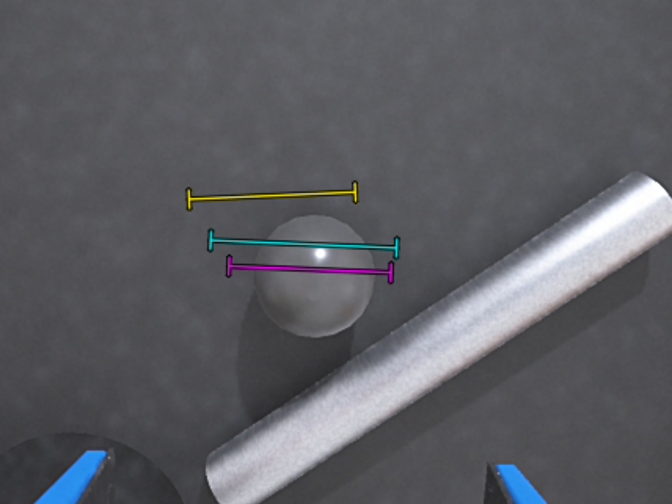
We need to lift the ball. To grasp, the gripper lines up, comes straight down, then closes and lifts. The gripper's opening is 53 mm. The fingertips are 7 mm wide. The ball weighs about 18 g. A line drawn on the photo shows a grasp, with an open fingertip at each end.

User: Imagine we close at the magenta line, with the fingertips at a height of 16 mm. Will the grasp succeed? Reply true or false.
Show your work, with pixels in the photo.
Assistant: Open fingertips: [228, 266] and [390, 272]
Way in: clear.
The fingers overlap it by 23 mm from their tips.
Width at the pads: 38 mm
Once gripped, the pads press on it head-on.
Weight: about 18 g
Center of mass: [314, 275], 1 mm horizontally from the middle of where it's gripped
The pads can hold that.
Answer: true
